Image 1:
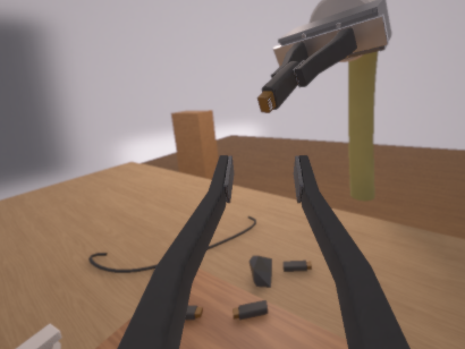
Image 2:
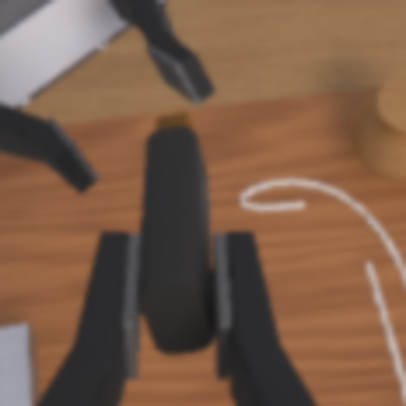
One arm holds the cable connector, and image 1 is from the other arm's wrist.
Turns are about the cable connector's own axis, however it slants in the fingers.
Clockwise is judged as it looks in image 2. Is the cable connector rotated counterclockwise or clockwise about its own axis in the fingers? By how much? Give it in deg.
counterclockwise, 12°
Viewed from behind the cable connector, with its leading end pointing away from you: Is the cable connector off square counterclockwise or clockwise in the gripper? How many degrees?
counterclockwise, 12°
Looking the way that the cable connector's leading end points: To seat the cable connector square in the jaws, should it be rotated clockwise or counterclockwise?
clockwise
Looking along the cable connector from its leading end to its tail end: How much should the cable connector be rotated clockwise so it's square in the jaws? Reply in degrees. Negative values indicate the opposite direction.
-12
